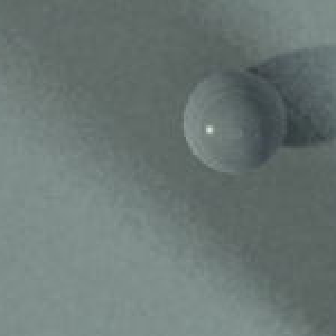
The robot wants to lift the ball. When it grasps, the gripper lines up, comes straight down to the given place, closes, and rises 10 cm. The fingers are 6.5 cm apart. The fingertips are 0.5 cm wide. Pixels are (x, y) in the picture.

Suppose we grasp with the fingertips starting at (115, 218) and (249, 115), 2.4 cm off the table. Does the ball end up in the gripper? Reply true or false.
false
